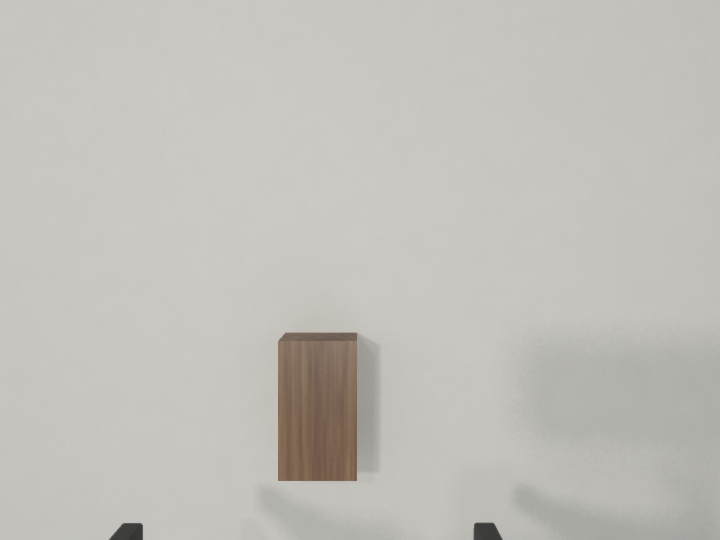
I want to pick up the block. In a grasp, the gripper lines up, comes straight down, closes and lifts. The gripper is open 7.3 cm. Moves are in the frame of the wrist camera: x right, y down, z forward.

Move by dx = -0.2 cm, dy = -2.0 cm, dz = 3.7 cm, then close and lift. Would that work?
Yes

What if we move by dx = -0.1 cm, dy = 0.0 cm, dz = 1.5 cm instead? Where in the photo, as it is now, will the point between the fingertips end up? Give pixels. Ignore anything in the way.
(310, 507)

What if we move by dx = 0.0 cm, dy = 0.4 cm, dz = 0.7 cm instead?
(311, 538)

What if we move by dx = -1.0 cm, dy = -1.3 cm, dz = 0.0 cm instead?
(265, 480)

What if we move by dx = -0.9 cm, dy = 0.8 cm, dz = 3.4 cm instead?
(288, 505)

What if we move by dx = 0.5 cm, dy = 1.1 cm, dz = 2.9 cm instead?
(335, 522)
